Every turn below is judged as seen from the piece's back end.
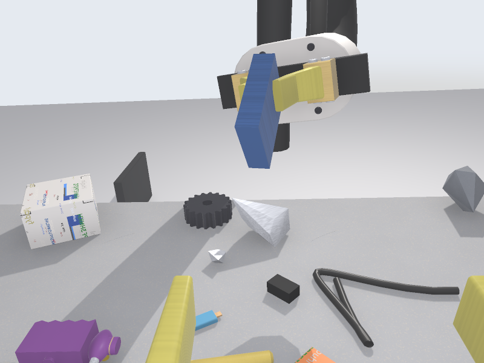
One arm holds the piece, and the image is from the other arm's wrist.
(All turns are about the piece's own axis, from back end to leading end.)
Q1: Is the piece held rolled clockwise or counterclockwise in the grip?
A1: counterclockwise

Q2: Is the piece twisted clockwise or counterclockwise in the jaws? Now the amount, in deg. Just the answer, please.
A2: 10 deg counterclockwise
